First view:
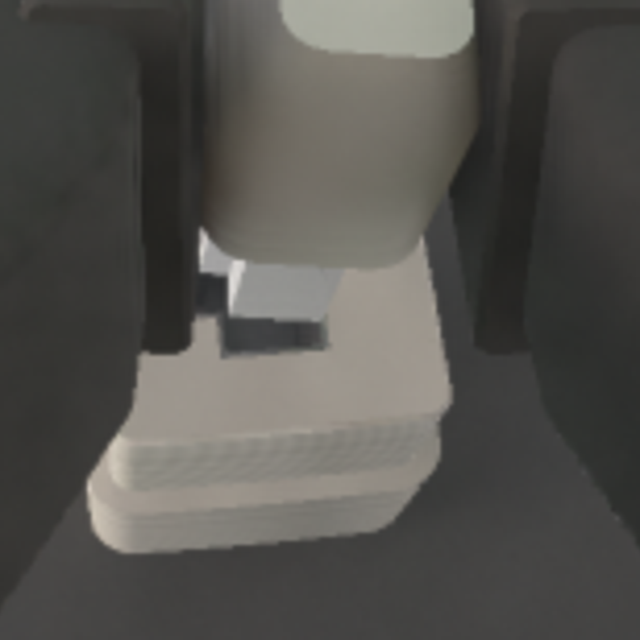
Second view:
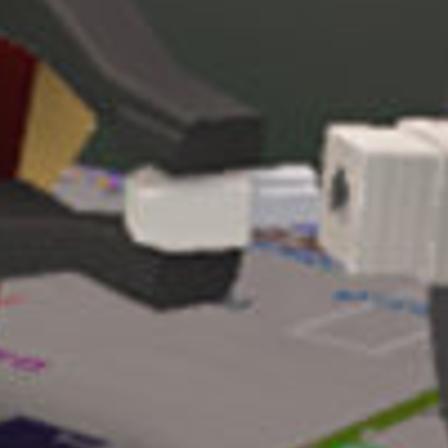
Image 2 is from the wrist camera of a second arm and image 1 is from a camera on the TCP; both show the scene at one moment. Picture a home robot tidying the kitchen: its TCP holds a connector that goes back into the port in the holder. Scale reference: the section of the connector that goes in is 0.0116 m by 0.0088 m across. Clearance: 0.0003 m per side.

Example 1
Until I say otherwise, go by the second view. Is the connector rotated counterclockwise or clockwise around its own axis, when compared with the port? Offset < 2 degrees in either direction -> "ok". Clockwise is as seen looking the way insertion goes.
clockwise

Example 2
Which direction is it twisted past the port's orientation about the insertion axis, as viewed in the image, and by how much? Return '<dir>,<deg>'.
clockwise,7.7
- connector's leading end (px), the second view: (312, 197)
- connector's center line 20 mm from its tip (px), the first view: (323, 112)
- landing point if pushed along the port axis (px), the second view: (338, 198)
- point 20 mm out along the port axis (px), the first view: (290, 167)
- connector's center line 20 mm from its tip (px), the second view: (215, 203)
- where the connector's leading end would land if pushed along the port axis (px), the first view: (268, 275)
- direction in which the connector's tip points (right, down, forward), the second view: [0.93, 0.00, 0.38]

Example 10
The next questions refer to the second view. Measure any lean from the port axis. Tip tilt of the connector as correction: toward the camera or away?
As correction, the tip should be tilted 2.5° toward the camera.
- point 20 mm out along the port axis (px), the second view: (242, 194)

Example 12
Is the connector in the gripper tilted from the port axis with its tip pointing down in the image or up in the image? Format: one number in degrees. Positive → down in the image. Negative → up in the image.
-4.7

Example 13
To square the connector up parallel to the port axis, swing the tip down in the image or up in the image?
down

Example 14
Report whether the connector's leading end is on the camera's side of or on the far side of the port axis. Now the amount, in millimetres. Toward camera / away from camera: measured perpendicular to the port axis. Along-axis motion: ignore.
0.1 mm to the far side
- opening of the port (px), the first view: (265, 274)
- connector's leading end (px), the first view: (275, 248)
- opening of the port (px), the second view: (338, 197)
